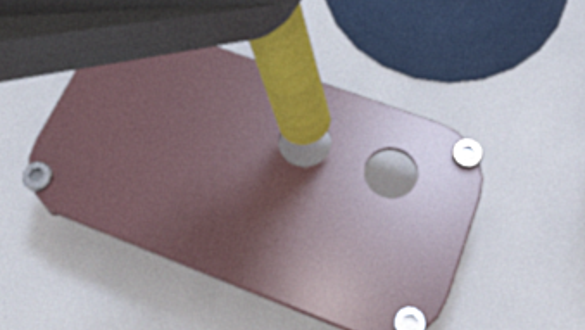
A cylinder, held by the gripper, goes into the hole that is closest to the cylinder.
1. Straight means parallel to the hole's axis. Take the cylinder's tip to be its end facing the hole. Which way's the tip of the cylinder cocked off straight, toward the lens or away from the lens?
Toward
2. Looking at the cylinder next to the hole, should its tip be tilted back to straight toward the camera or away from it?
Its tip should be tilted back away from the camera.
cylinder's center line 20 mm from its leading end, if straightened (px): (300, 79)
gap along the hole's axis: 9.2 mm
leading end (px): (304, 121)
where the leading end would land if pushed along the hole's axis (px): (306, 138)
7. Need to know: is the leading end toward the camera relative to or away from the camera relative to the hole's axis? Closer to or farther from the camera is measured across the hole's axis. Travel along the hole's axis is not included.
away
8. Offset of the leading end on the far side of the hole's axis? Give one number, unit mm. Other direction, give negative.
0.6
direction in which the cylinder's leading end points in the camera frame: [0.16, 0.62, 0.77]
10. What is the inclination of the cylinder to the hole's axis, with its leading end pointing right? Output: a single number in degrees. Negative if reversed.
6.3
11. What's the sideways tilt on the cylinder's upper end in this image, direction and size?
Left, 6.3°
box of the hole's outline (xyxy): [278, 117, 331, 166]
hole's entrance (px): (305, 141)
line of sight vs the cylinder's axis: 31.4°
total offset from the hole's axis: 0.7 mm
